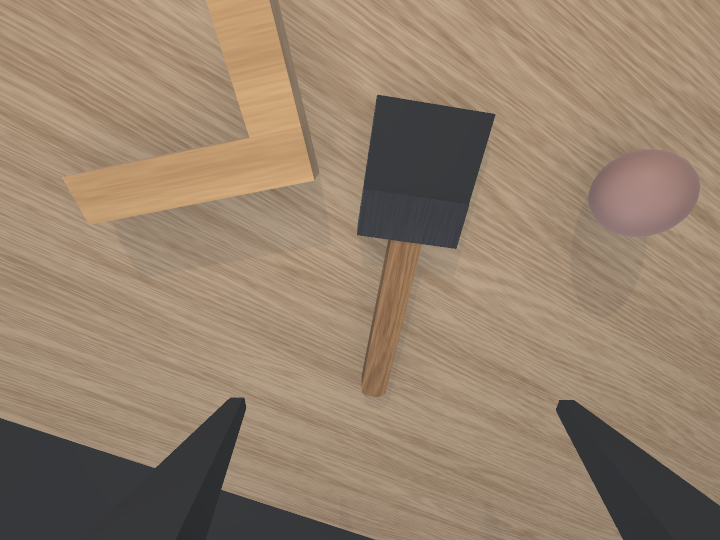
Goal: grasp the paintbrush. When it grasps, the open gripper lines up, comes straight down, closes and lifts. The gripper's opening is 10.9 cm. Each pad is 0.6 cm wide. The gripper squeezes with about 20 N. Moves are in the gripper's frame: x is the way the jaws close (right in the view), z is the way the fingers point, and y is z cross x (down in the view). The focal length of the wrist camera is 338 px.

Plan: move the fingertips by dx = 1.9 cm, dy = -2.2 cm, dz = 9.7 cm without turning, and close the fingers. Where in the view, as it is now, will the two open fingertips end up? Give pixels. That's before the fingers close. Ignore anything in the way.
[323, 241] and [513, 242]

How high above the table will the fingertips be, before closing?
1.0 cm

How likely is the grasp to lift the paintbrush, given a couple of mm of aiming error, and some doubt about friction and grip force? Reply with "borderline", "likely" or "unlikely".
borderline

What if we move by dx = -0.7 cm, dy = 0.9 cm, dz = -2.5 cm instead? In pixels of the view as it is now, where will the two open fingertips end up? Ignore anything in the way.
[201, 493] and [572, 495]

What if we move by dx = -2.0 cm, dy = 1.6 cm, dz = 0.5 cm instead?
[204, 420] and [487, 423]

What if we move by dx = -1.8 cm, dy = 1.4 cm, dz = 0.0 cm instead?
[201, 429] and [497, 431]

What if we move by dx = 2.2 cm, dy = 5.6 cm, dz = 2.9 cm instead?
[324, 436] and [542, 438]
